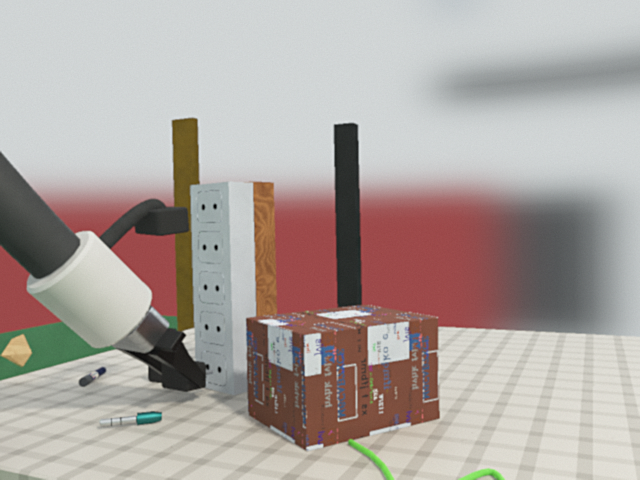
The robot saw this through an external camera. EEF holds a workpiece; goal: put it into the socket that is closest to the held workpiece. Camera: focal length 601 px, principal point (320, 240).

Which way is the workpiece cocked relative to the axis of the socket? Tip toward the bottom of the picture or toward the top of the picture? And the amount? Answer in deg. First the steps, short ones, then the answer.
Tip at (205, 370)
30 mm back along its center line: (182, 375)
If it were straight, that would be at (180, 376)
The difference has a component of 0.9 px toward the top of the picture
At about 1.05 px/mm, that's 0.9 / 1.05 = 0.9 mm
Its tail end leans asin(0.9 / 30) = 2° that way, so its tip points toward the bottom of the picture
Answer: Down, 2°
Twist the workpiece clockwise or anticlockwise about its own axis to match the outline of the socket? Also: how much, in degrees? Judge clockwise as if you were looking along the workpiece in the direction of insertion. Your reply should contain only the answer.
Clockwise, 2°
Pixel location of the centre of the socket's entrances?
(213, 368)
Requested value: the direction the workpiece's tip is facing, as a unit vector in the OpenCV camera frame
[0.60, 0.02, 0.80]
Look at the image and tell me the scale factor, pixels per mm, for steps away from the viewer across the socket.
0.6
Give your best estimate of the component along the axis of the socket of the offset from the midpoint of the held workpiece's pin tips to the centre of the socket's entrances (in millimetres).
10.0 mm
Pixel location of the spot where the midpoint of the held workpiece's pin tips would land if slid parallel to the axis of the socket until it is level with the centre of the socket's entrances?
(213, 368)
